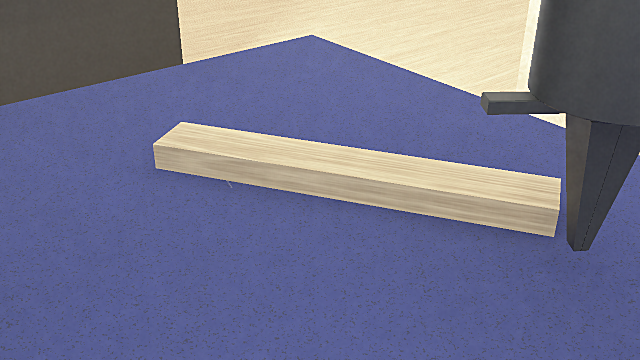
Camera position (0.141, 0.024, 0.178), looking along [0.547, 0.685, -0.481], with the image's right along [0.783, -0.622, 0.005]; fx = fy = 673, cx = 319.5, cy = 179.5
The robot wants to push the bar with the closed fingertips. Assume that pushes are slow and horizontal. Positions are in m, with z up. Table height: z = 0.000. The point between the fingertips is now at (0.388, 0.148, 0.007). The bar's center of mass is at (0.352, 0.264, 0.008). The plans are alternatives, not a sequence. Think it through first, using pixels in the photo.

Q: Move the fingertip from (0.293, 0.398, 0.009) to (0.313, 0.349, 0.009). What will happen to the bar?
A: Center of mass: (347, 173)
Path: (136, 118) to (203, 135)
Looking along the push, its line passes 0.004 m right of the center of mass.
That leaves almost no lever to turn it.
Answer: It slides along with almost no turn.

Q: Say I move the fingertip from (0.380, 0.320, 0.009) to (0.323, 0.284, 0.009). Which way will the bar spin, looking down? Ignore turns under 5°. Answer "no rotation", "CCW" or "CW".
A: Center of mass: (347, 173)
Path: (323, 123) to (281, 172)
Looking along the push, its line passes 0.032 m right of the center of mass.
Pushing on the right turns it counterclockwise.
Answer: CCW

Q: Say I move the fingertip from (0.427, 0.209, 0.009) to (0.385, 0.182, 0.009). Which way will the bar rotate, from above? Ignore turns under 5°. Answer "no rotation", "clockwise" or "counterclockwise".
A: Center of mass: (347, 173)
Path: (518, 168) to (511, 213)
Looking along the push, its line passes 0.087 m left of the center of mass.
Pushing on the left turns it clockwise.
Answer: clockwise
